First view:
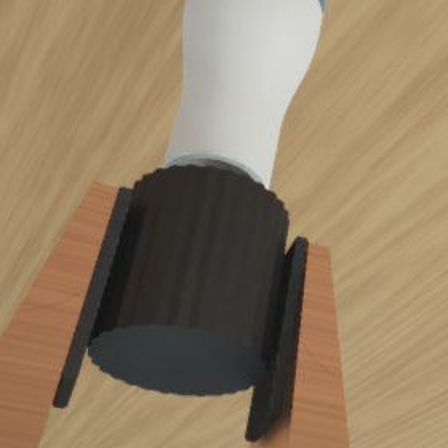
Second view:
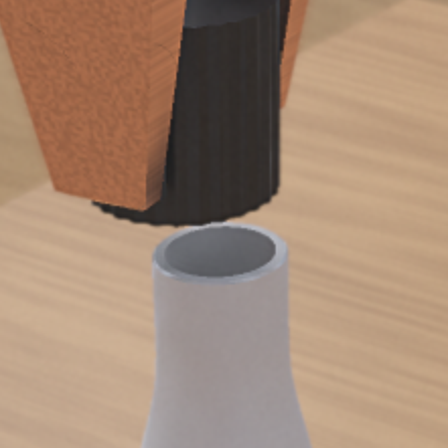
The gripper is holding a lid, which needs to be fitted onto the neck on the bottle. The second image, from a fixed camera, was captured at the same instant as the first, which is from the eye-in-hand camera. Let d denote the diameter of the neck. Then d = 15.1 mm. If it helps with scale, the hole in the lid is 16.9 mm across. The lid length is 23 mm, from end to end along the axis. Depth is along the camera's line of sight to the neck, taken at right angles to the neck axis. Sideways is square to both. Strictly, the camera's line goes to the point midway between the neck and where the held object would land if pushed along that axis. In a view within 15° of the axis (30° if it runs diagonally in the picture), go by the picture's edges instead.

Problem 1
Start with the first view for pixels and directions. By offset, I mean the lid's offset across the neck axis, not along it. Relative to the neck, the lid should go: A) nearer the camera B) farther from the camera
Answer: B
